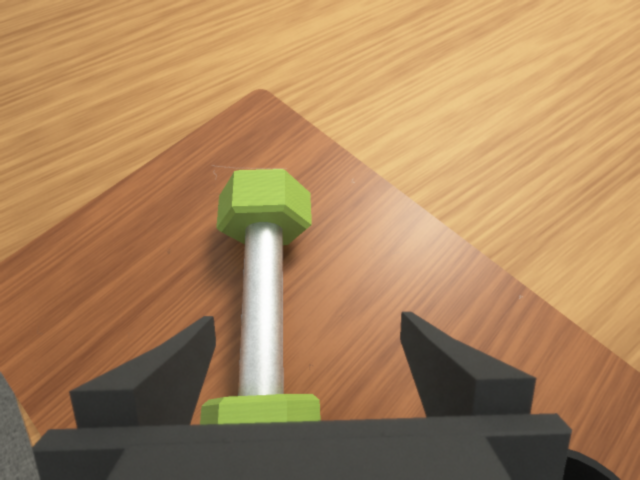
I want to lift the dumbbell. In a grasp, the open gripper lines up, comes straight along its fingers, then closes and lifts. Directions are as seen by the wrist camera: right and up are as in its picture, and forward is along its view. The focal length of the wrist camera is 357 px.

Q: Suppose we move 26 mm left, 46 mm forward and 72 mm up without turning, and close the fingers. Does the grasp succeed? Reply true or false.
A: false

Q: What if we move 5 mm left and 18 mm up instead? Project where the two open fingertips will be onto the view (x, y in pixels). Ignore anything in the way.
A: (202, 285) and (388, 281)
